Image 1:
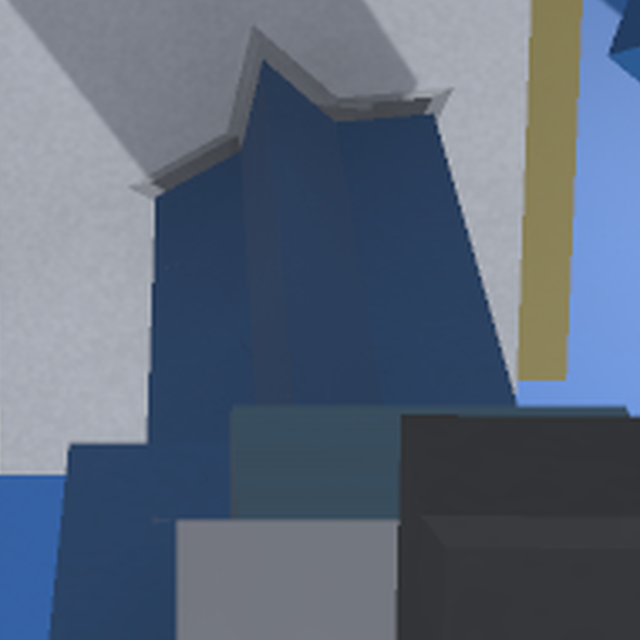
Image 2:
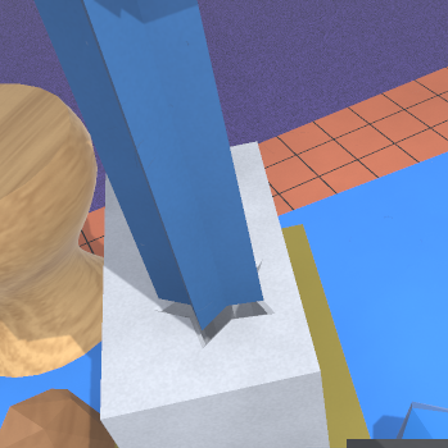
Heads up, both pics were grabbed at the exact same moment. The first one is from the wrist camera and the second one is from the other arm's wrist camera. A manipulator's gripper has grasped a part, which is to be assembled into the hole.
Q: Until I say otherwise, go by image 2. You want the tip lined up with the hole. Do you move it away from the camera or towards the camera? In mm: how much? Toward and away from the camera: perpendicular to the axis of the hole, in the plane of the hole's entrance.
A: 0.2 mm towards
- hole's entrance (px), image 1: (306, 187)
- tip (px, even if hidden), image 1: (307, 194)
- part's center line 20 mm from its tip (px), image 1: (319, 287)
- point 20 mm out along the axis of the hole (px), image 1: (319, 277)
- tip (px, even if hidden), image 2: (214, 288)
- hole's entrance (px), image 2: (216, 296)
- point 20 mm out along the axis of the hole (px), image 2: (197, 232)
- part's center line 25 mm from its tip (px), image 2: (188, 204)
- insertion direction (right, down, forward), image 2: [0.11, 0.65, 0.75]
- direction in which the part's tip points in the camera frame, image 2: [0.11, 0.65, 0.75]
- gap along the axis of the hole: 2.4 mm
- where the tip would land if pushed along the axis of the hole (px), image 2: (216, 295)
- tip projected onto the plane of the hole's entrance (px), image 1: (306, 184)
